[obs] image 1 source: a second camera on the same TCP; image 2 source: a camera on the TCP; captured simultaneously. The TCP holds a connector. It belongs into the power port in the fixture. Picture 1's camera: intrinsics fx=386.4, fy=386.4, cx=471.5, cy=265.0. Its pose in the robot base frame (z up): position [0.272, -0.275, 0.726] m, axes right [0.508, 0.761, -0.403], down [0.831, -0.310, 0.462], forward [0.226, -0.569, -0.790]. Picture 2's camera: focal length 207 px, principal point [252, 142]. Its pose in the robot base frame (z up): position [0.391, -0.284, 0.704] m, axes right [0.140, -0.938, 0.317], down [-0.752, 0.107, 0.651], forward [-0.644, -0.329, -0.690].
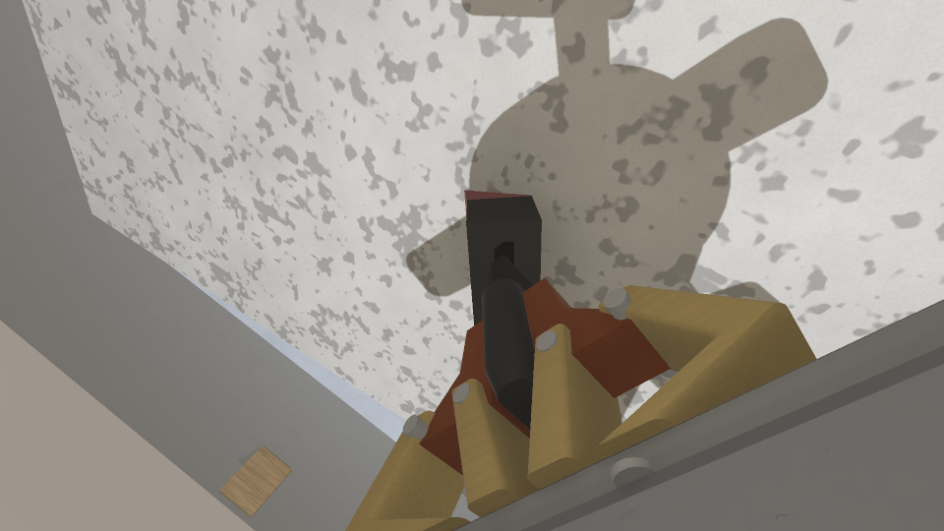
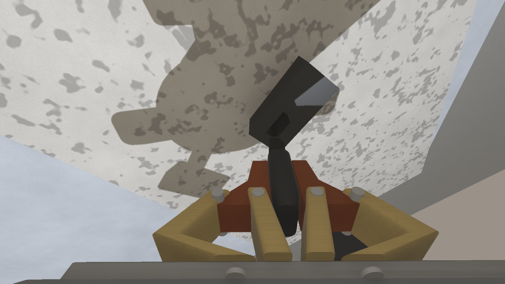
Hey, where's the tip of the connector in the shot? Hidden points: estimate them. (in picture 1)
[511, 281]

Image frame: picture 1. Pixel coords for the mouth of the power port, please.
[506, 264]

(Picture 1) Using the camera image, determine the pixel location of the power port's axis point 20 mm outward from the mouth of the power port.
[510, 293]

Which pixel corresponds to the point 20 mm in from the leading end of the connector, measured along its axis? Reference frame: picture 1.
[518, 318]

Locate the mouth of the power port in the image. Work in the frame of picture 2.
[279, 126]

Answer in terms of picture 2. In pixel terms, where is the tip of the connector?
[275, 151]

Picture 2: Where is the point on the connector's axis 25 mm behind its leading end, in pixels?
[279, 178]

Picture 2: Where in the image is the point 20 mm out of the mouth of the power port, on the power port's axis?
[282, 140]

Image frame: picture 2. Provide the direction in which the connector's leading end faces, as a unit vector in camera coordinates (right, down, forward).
[0.02, -0.49, 0.87]

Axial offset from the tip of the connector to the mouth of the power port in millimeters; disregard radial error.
23.7 mm

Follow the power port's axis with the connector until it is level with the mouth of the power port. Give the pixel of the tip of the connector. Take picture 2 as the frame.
[272, 133]

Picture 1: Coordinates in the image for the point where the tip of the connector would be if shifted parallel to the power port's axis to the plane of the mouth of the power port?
[506, 248]

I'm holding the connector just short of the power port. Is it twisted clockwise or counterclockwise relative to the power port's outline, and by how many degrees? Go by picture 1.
Counterclockwise, 37 degrees.

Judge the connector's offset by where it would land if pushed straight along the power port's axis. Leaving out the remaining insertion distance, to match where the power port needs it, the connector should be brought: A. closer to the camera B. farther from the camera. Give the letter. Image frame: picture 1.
B

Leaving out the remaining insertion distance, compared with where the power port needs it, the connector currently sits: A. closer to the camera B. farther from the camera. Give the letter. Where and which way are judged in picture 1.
A

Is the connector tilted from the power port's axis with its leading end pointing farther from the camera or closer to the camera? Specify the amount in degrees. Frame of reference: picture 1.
1° farther
